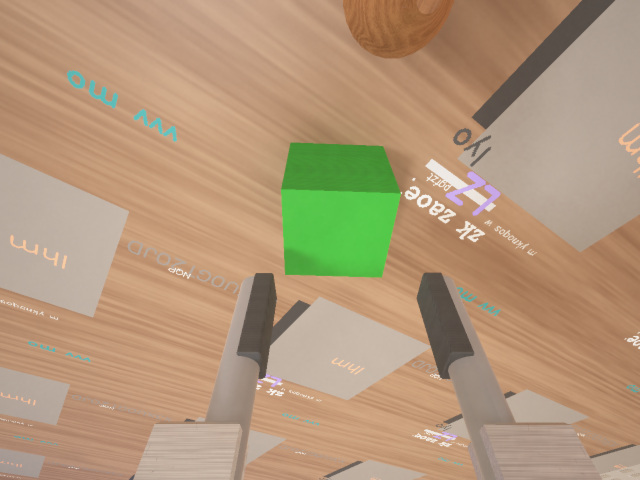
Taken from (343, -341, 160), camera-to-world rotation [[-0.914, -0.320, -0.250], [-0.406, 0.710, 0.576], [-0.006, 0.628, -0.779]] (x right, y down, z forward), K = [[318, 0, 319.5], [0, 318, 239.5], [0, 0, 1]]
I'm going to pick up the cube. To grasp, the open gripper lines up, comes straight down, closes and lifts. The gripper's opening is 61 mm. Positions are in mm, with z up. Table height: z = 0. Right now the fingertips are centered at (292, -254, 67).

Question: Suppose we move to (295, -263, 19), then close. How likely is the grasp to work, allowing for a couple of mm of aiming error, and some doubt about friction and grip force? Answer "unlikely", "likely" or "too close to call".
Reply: too close to call

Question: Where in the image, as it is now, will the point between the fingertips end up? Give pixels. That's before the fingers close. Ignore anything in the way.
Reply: (344, 206)

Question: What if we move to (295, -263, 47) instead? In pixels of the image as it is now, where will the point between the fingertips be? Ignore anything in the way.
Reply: (347, 238)

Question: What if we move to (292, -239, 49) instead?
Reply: (331, 276)

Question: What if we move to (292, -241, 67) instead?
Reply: (333, 304)

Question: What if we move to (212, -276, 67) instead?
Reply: (530, 305)

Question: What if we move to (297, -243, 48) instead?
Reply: (325, 266)

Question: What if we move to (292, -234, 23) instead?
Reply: (326, 250)

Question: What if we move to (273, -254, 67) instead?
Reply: (387, 298)

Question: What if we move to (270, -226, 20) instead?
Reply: (354, 266)
